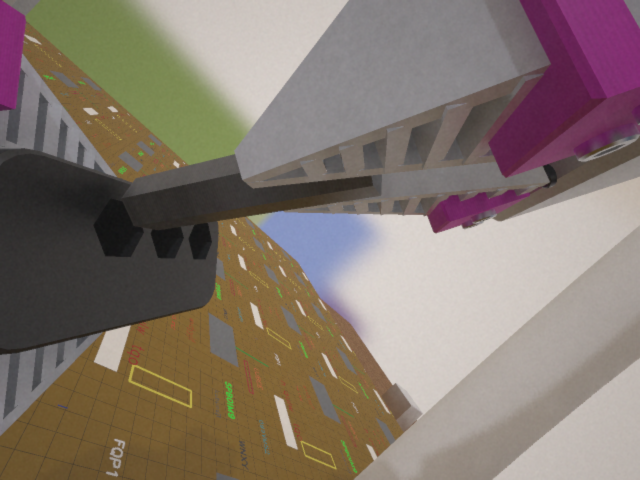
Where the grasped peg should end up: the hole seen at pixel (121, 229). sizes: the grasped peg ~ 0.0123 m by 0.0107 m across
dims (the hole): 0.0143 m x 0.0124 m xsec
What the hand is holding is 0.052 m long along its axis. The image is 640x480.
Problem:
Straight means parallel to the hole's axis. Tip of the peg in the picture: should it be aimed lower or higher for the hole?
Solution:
higher

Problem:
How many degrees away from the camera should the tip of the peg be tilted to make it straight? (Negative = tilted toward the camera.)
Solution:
-11°

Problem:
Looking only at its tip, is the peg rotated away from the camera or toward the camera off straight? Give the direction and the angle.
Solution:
Away from the camera, 11°

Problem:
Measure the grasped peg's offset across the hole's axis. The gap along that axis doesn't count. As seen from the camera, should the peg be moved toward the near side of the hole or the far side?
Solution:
near

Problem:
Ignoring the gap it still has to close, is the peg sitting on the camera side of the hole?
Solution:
No

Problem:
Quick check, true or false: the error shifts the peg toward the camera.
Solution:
False

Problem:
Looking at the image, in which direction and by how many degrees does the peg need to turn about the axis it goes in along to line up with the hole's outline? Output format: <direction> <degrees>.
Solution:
counterclockwise 3

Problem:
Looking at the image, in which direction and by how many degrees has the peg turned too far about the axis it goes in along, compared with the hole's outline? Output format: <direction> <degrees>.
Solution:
clockwise 3

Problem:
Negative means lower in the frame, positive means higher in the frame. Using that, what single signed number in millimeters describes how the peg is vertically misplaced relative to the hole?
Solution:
+5.5 mm

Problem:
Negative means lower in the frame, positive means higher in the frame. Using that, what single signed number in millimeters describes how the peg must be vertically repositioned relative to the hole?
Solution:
-5.5 mm

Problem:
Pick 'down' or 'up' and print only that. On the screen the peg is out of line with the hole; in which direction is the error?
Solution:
up
